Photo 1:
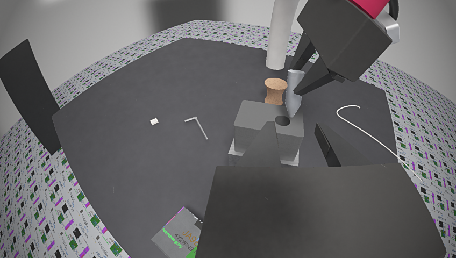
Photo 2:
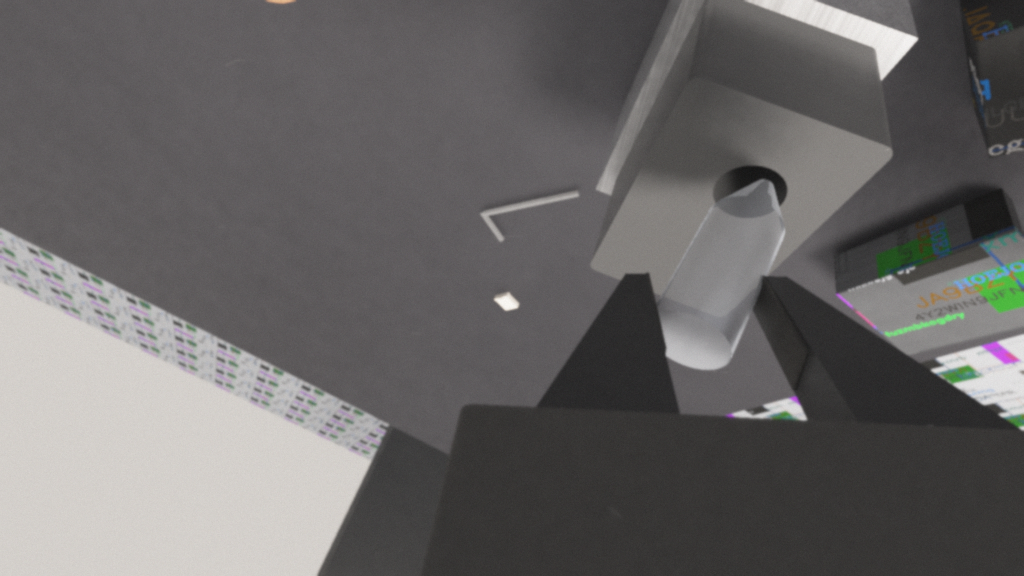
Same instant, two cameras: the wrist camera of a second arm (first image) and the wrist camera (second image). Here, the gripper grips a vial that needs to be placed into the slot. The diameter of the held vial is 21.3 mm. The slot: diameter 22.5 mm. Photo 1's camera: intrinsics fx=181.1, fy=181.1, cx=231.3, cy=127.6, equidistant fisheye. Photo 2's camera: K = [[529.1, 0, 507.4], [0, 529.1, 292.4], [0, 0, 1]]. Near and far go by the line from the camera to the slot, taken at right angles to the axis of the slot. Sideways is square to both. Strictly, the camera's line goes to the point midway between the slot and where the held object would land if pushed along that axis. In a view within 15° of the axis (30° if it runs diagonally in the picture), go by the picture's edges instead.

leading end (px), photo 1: (291, 116)
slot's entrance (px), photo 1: (282, 120)
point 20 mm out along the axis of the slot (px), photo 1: (284, 109)
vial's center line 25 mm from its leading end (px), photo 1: (293, 99)
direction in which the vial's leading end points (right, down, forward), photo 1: [0.02, 0.86, 0.50]
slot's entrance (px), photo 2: (749, 192)
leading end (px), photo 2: (764, 186)
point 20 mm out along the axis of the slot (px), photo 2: (745, 235)
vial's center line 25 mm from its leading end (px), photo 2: (737, 239)
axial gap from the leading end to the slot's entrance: 8.7 mm
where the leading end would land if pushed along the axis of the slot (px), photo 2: (765, 168)
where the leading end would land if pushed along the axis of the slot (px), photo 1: (289, 121)

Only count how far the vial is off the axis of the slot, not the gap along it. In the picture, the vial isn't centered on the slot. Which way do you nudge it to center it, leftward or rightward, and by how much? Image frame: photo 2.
Leftward, 4.2 mm

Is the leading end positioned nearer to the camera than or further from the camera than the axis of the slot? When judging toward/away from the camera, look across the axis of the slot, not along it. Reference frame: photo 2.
nearer

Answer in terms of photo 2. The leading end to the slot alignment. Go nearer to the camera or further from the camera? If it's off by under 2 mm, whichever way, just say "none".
further

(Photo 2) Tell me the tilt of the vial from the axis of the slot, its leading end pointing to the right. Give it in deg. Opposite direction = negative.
13.8

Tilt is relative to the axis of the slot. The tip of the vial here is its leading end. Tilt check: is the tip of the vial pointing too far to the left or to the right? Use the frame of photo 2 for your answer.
right

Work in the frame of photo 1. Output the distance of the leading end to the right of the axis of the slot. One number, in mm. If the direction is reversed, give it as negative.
10.5
